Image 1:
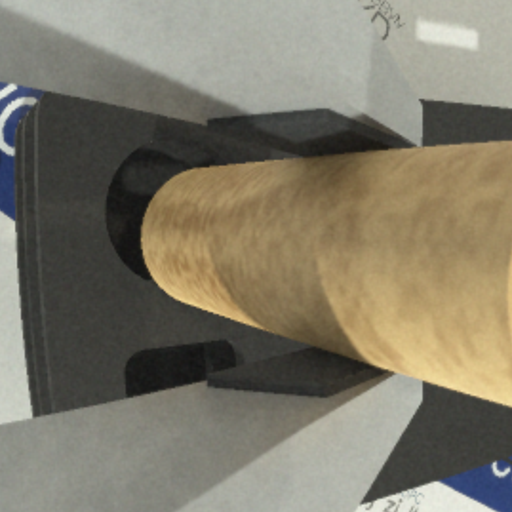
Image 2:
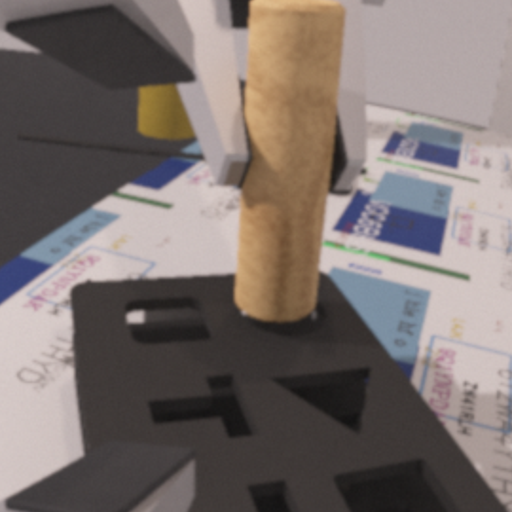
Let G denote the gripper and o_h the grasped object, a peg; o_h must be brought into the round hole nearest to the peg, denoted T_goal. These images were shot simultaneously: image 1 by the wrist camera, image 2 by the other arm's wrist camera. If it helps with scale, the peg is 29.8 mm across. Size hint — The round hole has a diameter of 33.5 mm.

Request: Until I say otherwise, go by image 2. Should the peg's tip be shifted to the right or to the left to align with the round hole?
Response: Right
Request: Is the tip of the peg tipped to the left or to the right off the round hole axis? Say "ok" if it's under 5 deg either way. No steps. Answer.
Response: ok
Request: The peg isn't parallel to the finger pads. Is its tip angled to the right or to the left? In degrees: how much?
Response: Right, 3 deg
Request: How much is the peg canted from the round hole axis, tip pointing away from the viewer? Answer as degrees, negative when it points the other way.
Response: +1
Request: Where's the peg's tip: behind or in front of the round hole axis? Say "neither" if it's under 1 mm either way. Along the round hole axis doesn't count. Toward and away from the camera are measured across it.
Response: In front
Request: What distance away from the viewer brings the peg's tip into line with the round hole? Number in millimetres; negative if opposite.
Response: +6
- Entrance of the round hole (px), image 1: (176, 211)
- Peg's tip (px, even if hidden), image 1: (202, 236)
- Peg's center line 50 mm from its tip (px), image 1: (316, 249)
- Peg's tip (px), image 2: (274, 303)
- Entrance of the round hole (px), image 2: (284, 311)
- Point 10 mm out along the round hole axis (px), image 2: (287, 288)
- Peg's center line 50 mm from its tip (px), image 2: (285, 177)
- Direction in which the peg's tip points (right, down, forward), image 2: [-0.05, 0.88, 0.48]
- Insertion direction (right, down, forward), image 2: [-0.09, 0.88, 0.46]
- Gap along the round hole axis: 6 mm
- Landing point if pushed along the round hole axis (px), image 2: (273, 317)
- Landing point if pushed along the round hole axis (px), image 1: (193, 236)
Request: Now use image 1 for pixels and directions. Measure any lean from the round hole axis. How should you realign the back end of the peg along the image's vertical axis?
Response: Tilt it up
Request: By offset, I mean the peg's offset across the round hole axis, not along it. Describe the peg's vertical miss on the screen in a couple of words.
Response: Too far down
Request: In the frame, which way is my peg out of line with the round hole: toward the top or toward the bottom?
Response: bottom
